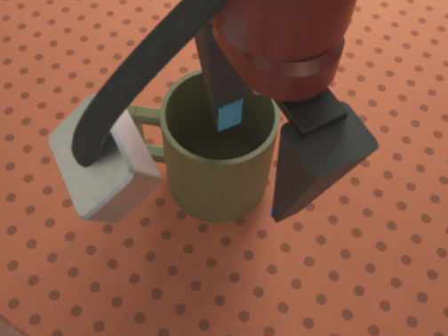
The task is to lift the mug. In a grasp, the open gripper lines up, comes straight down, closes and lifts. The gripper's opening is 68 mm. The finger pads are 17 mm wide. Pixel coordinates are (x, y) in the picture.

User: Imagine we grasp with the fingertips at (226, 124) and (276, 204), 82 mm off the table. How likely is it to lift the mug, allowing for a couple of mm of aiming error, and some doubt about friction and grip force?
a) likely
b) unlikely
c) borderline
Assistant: a
